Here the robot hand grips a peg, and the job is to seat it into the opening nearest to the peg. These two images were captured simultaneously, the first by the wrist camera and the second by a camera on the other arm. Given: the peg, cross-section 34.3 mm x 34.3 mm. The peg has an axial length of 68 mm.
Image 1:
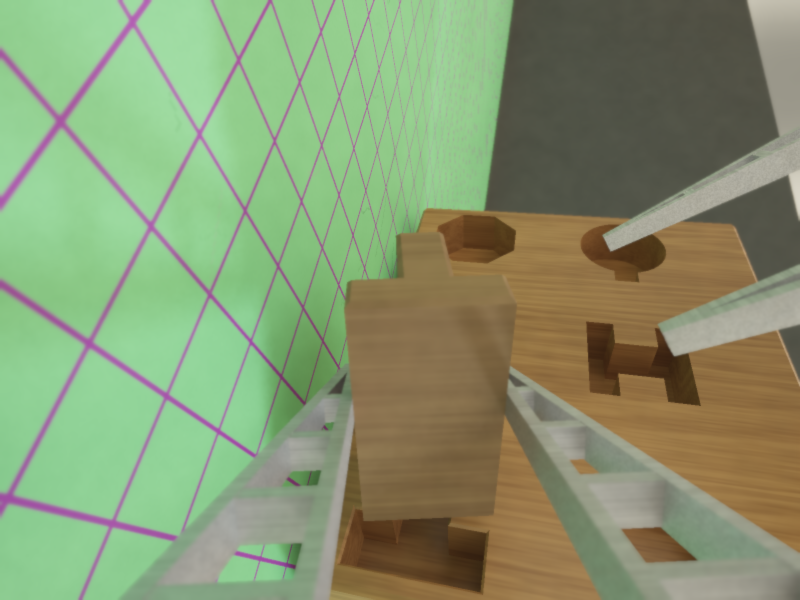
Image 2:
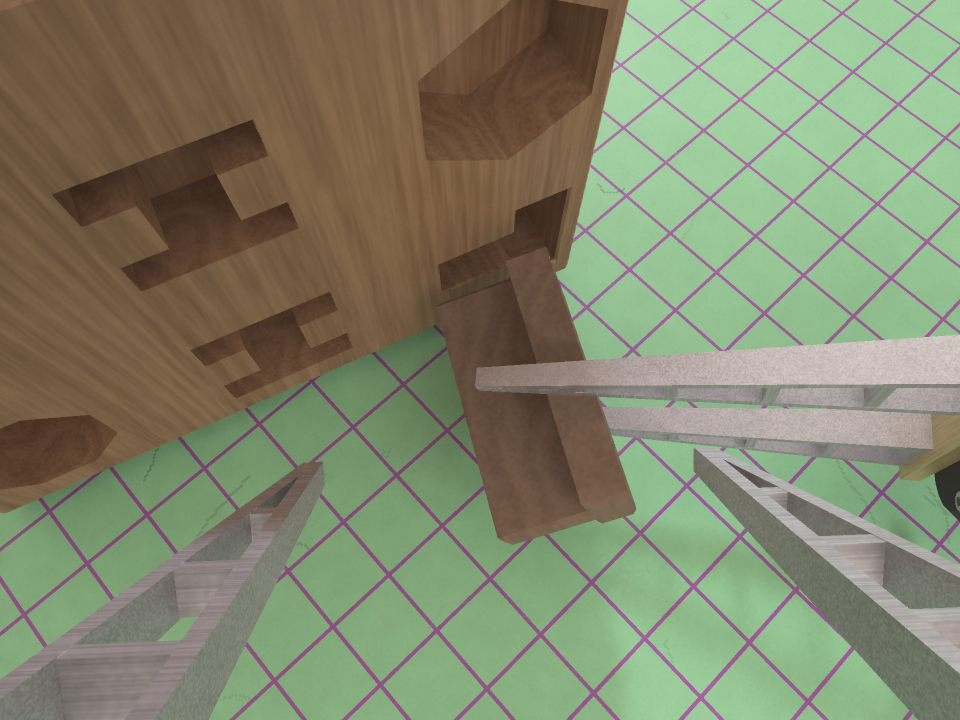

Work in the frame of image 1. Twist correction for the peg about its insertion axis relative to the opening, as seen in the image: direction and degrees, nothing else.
clockwise 15°
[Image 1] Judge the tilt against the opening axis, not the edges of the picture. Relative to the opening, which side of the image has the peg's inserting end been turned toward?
Left
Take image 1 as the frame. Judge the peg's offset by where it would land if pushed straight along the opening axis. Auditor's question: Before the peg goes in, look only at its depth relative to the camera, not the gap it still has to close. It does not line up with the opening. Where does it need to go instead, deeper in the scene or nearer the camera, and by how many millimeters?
Nearer the camera, 6 mm
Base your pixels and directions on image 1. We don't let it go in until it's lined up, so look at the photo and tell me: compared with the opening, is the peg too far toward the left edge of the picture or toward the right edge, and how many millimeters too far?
Toward the right edge, 2 mm
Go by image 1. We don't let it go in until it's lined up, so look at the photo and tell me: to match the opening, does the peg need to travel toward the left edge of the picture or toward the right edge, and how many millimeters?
Toward the left edge, 2 mm
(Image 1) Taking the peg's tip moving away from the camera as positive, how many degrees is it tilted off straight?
-11°
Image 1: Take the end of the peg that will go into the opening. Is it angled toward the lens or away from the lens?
Toward the lens
